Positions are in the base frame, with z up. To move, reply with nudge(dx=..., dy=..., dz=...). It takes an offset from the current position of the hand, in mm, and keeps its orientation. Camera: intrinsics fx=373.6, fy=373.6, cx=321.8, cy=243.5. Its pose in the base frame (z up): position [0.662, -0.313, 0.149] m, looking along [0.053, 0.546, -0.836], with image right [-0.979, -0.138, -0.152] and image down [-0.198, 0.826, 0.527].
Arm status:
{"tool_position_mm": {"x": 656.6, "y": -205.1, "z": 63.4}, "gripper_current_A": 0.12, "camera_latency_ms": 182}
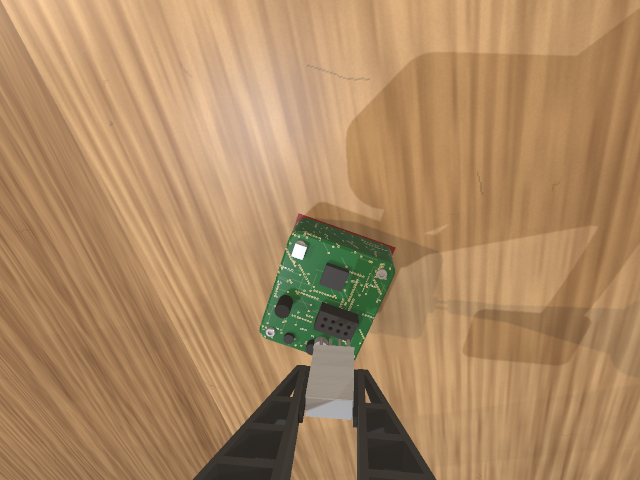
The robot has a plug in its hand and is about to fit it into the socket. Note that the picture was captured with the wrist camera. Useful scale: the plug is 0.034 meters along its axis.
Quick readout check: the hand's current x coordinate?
656.6 mm
